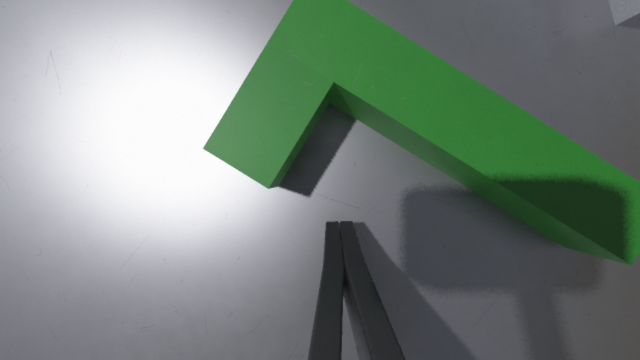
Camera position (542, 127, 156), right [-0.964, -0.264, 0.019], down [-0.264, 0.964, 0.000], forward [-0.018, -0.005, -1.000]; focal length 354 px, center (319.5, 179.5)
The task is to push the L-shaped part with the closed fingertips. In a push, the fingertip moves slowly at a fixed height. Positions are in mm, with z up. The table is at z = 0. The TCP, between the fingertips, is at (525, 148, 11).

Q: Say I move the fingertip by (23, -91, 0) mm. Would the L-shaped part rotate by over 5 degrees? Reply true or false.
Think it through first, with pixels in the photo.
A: The push goes from (339, 238) to (344, 10).
In the photo, it goes mostly up.
The center of mass is at (412, 127). Projected to the push's height, it's at (408, 129).
The push's line passes left of the center of mass.
Pushing up, left of the center of mass, turns it clockwise.
Answer: true
